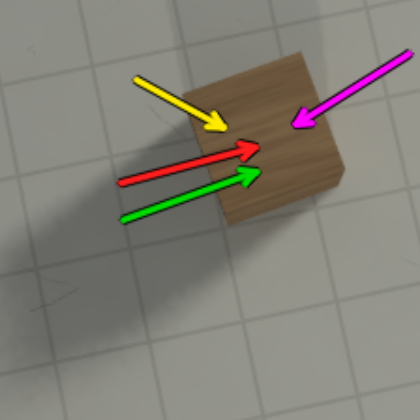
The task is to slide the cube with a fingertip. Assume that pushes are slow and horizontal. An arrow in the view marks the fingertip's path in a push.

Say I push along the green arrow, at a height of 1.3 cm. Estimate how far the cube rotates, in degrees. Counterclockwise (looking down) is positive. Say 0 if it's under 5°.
15
